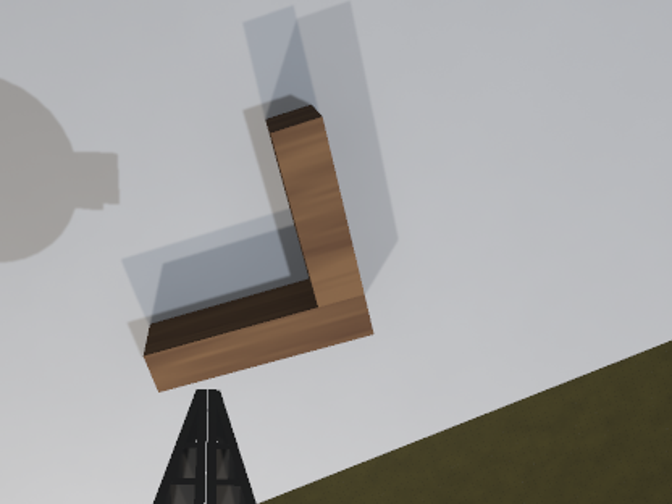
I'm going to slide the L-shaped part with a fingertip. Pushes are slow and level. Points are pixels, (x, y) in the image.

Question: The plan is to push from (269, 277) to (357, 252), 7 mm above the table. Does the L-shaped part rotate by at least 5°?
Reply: No.

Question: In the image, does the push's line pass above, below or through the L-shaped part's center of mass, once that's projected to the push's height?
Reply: Through it

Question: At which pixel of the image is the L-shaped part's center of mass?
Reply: (280, 278)

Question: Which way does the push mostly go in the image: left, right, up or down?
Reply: right
